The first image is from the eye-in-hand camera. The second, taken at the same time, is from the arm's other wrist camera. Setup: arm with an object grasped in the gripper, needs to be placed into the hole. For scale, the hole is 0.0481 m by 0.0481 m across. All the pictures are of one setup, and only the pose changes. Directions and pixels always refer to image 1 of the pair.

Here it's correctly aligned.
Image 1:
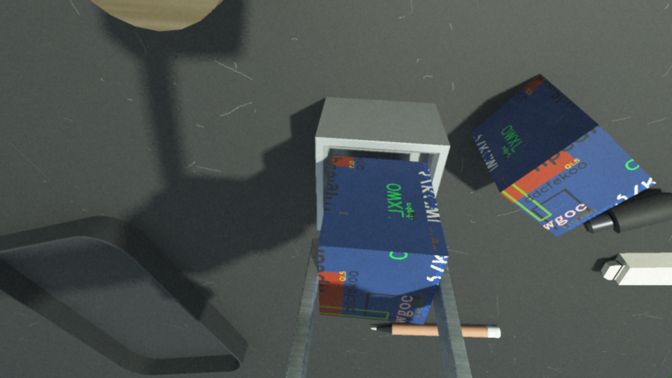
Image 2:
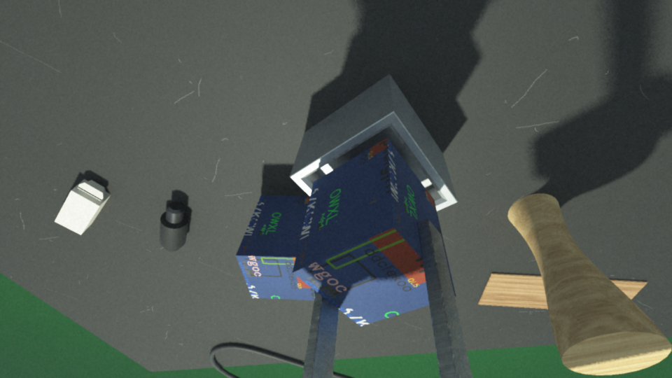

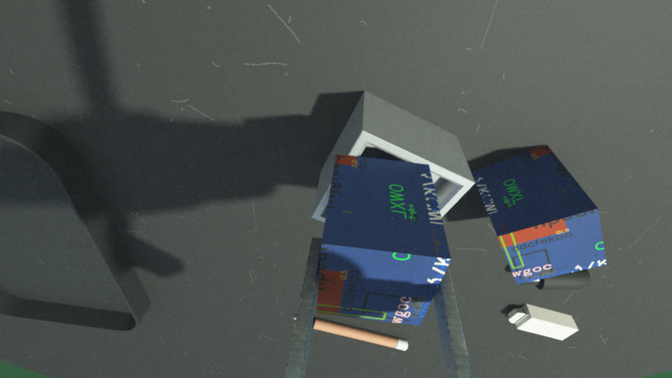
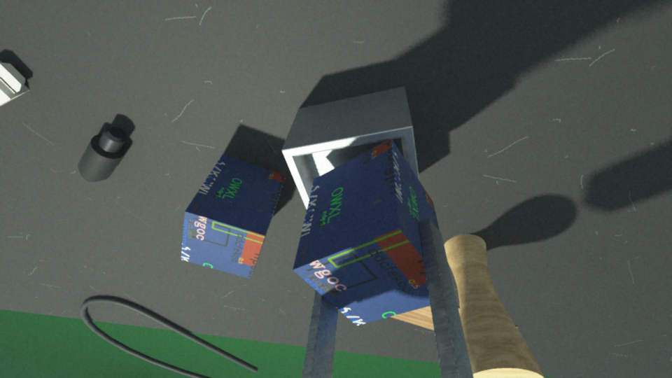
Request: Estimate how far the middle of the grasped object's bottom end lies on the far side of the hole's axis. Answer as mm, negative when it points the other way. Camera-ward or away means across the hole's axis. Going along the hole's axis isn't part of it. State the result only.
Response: -5.0
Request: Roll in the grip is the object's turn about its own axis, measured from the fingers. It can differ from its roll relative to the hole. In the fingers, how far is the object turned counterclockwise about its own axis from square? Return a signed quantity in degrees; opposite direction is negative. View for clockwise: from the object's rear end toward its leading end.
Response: -3
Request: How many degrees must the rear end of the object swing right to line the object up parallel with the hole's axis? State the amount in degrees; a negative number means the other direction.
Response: 0
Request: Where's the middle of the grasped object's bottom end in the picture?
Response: (375, 194)
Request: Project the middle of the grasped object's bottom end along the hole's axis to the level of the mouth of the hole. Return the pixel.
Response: (375, 194)
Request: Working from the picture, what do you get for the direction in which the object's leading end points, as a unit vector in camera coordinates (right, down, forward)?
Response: [0.09, -0.63, 0.78]
